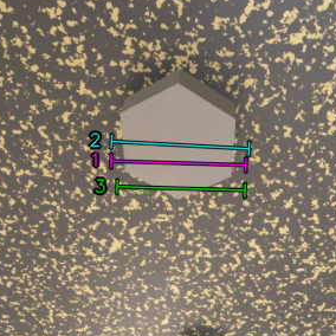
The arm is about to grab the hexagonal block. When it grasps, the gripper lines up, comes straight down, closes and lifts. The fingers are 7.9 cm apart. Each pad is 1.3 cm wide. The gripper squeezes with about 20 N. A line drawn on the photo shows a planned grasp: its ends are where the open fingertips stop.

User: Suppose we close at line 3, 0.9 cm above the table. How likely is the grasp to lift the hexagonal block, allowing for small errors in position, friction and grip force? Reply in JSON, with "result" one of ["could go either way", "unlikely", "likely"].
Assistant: {"result": "unlikely"}
